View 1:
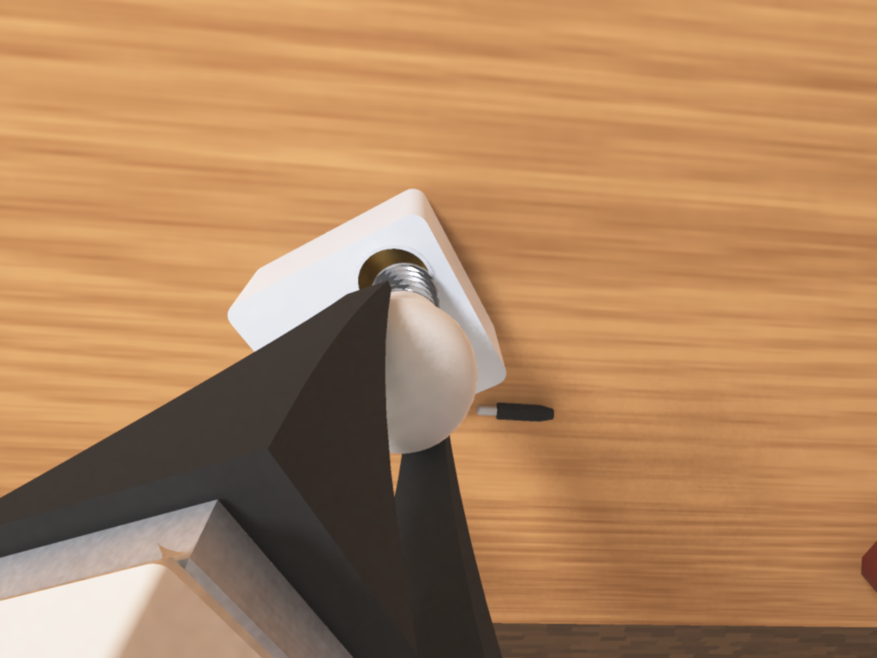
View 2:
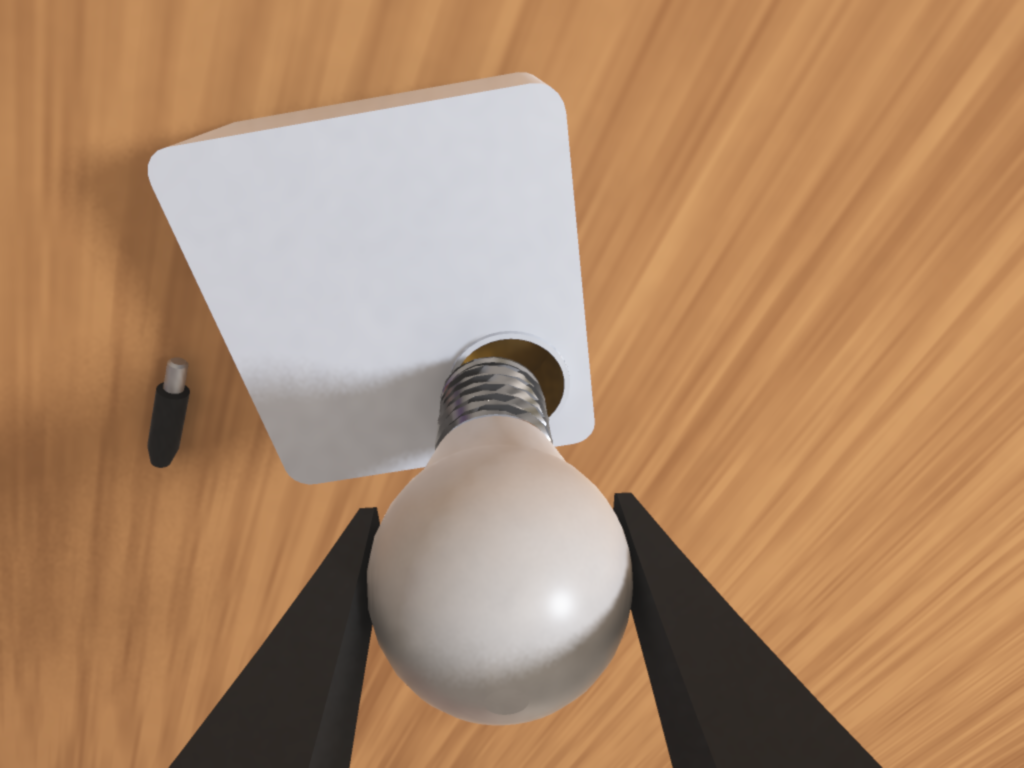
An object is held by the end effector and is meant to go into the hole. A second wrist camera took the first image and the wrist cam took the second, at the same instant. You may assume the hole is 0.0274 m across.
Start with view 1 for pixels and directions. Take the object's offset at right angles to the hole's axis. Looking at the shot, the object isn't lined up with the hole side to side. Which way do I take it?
Left
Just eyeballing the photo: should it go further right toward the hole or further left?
It should go further left.
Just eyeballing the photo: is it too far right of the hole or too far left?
It's too far right.
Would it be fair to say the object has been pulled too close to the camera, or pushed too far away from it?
pushed
